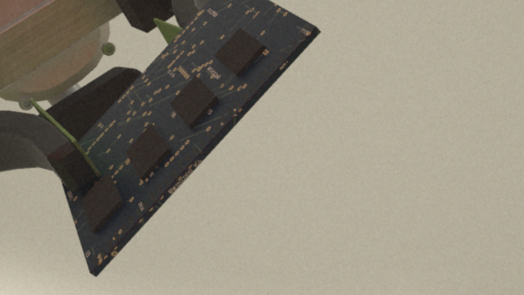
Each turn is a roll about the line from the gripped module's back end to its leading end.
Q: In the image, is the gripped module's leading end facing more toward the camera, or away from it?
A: Toward
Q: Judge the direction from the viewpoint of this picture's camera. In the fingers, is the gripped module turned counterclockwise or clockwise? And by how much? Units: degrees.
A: 17° counterclockwise
